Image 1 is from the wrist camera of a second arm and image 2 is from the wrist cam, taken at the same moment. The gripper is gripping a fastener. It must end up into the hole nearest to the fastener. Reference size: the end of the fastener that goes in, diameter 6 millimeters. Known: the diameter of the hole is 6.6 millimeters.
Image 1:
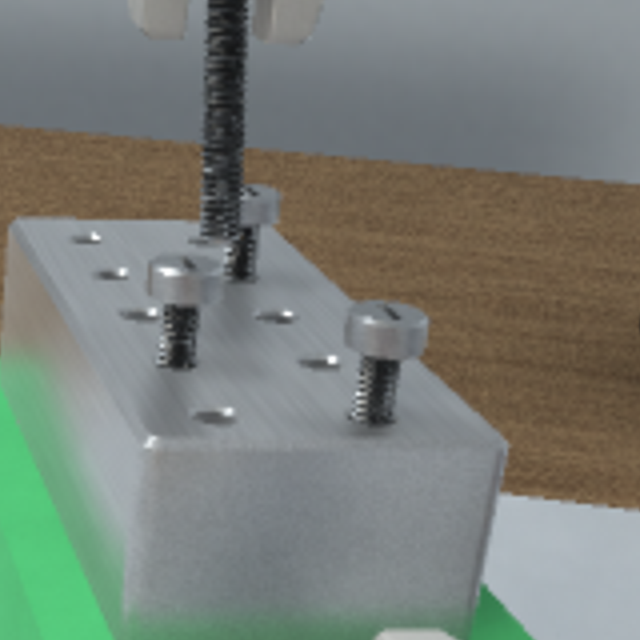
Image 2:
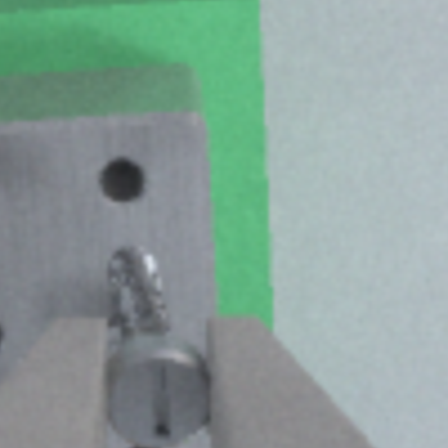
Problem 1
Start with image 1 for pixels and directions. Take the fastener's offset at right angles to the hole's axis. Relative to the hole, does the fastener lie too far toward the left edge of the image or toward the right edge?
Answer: It lies too far toward the left edge.
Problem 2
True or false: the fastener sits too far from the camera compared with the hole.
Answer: True
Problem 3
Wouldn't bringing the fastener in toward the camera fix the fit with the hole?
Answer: Yes
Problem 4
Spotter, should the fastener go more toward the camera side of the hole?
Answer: Yes
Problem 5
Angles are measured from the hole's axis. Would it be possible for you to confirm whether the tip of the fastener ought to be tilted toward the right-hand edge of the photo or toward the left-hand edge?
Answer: It ought to be tilted toward the left-hand edge.
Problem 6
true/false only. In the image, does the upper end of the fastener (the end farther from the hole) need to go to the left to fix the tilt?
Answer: false
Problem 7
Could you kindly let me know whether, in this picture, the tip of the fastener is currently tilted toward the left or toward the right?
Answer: The tip is tilted toward the right.
